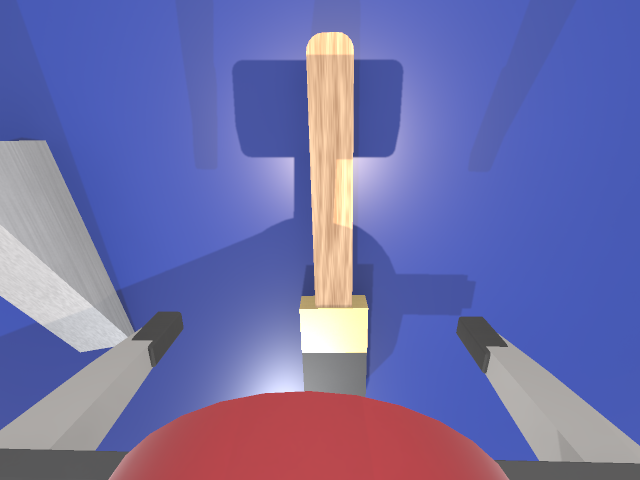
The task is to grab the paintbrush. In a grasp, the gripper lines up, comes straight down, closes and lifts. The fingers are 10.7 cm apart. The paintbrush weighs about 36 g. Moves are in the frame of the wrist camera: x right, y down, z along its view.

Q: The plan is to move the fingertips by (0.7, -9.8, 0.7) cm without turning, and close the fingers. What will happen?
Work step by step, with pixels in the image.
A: Open fingertips: (206, 79) and (465, 80)
Their height above the table: 0.3 cm
Way in: clear.
The fingers overlap it by 0.9 cm from their tips.
Width at the pads: 1.7 cm
Once gripped, the pads press on it head-on.
Weight: about 36 g
Center of mass: (333, 285), 9.2 cm horizontally from the middle of where it's gripped
The pads can hold that.
Answer: It's held firmly, and lifts cleanly.

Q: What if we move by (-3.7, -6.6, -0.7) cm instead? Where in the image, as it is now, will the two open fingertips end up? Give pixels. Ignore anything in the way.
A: (73, 146) and (363, 148)

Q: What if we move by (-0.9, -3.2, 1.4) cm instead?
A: (176, 238) and (421, 241)

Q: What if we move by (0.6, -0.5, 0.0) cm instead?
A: (198, 307) and (472, 312)
